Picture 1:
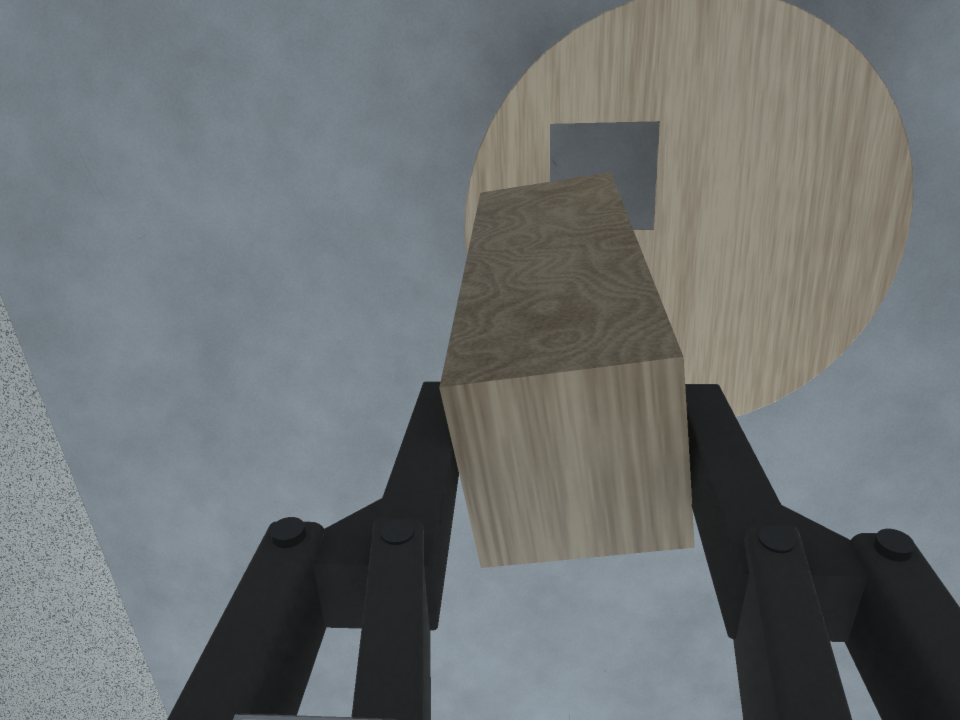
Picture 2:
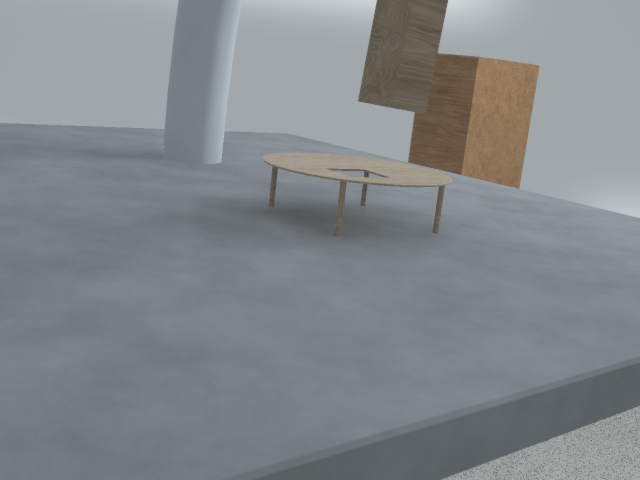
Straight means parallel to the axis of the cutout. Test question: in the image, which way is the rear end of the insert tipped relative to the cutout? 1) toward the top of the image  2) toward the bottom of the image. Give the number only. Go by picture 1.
2

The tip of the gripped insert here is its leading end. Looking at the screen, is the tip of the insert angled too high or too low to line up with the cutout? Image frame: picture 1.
Too high

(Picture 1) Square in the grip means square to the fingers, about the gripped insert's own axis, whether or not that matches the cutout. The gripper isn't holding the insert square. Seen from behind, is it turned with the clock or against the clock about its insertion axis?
It's turned against the clock.

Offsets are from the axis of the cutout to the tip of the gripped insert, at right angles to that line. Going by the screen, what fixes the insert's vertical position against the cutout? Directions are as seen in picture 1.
Bring it higher

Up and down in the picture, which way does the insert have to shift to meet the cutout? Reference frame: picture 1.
Up

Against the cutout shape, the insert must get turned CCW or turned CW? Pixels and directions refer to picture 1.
CW

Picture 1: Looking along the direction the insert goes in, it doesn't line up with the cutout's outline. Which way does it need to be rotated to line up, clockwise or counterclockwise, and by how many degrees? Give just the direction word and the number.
clockwise 8

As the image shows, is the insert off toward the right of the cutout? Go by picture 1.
No

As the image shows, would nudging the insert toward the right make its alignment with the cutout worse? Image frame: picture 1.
No

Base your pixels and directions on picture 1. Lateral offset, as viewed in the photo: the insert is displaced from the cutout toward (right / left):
Left
